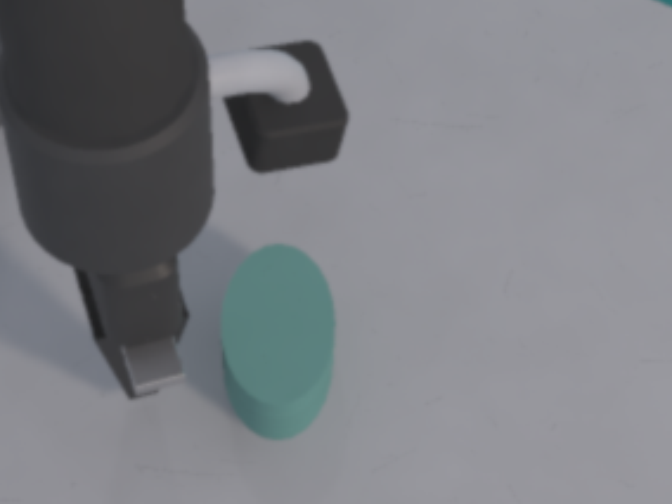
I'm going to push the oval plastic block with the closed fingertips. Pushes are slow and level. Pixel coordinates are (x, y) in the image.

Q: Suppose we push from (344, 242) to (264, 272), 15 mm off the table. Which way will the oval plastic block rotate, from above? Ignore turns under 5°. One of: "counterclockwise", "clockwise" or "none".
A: counterclockwise
